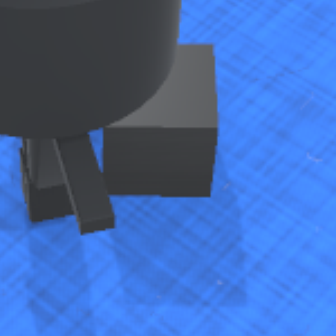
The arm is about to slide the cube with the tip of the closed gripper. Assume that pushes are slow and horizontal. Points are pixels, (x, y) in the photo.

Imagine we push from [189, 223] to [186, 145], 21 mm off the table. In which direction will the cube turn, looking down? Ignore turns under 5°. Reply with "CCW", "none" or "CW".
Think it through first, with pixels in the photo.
In the photo, it goes mostly up.
The center of mass is at [157, 120]. Projected to the push's height, it's at [157, 113].
The push's line passes right of the center of mass.
Pushing up, right of the center of mass, turns it counterclockwise.
Answer: CCW
